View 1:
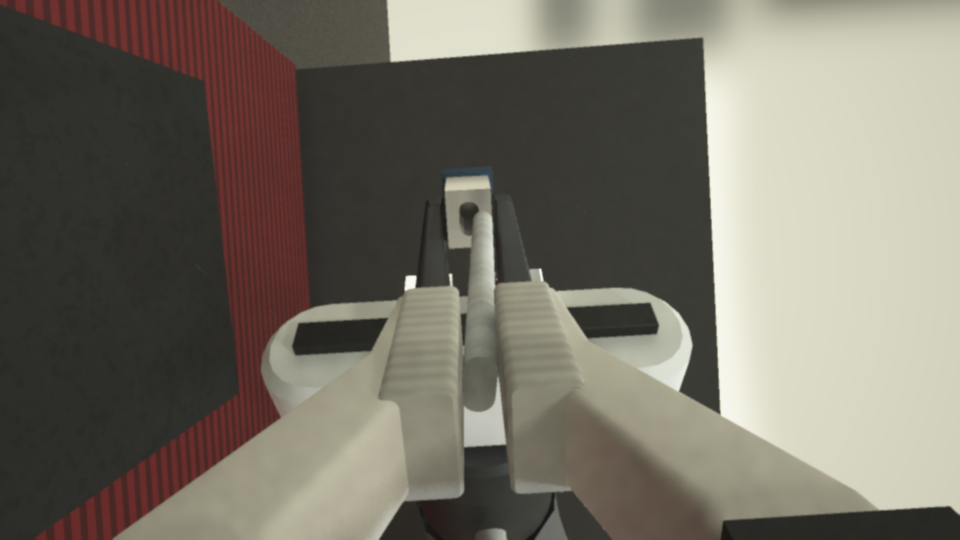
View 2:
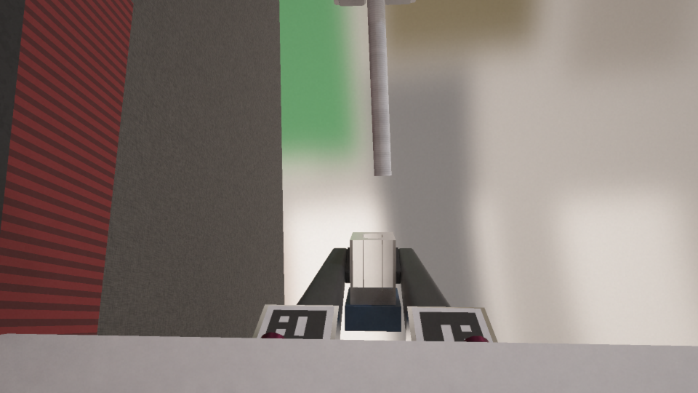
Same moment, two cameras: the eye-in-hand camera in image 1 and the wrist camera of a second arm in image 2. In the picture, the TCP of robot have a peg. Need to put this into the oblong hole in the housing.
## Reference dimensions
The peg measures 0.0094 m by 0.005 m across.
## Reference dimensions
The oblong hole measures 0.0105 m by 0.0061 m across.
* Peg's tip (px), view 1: (482,228)
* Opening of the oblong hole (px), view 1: (469,219)
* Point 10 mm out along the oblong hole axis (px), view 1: (469,228)
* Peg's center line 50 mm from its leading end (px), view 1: (480,315)
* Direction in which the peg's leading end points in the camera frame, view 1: [0.00, -0.37, 0.93]
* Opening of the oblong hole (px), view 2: (372,235)
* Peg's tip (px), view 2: (382,175)
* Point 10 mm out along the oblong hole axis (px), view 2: (372,203)
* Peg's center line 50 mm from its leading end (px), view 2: (376,13)
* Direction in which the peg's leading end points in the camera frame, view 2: [0.04, 1.00, 0.06]
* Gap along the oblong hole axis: 19 mm
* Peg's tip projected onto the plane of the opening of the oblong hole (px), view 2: (383,234)
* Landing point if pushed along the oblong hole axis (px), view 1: (479,210)

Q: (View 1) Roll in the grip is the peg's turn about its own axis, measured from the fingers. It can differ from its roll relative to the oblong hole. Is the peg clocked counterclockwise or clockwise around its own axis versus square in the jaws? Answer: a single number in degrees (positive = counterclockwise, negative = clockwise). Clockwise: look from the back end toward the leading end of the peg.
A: -7

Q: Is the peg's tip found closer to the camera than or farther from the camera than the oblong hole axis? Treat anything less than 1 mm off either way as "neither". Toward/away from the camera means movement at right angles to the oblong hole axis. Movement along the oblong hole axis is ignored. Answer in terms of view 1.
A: Closer

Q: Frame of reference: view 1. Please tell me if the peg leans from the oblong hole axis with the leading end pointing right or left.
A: Right

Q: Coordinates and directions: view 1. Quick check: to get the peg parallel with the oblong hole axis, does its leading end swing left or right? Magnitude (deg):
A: Left, 2 deg

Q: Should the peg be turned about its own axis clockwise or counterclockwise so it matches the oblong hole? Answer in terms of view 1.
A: Counterclockwise

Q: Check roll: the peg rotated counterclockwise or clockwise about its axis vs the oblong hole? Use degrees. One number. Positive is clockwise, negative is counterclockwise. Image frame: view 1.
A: 7

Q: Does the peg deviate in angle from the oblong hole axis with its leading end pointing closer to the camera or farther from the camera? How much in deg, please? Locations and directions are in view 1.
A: Closer, 1 deg

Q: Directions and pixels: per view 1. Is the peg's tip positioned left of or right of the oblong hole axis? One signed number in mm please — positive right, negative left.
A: 3

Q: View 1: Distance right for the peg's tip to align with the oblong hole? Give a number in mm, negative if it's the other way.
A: -3

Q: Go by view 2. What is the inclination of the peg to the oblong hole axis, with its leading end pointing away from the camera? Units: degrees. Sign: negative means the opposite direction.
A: 1
